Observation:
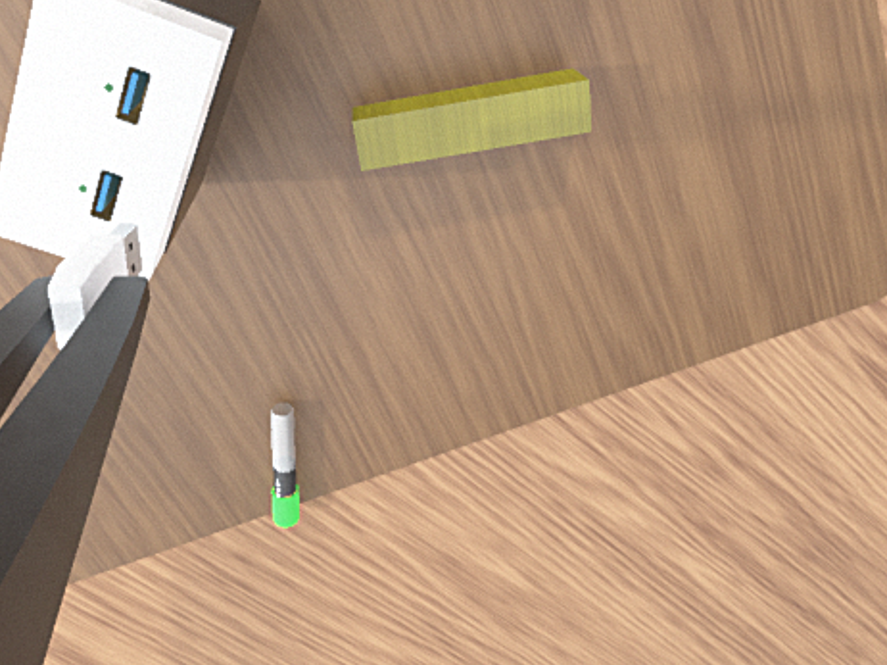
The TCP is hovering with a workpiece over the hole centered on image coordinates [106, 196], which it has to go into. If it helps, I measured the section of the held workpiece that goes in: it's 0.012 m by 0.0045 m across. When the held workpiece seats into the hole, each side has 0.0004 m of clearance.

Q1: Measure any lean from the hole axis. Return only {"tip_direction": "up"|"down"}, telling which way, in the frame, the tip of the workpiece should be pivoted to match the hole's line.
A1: {"tip_direction": "up"}
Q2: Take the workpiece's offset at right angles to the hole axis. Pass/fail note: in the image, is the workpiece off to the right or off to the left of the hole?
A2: Off to the right
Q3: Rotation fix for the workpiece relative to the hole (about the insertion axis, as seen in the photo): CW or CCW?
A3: CW
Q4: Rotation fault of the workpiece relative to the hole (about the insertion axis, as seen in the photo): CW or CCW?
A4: CCW
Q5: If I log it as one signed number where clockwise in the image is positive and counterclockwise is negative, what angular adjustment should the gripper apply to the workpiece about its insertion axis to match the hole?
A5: 21.3°
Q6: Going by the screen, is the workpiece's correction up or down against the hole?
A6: The correction is up on the screen.
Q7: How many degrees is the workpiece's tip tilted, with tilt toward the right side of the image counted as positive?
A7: 4.2°
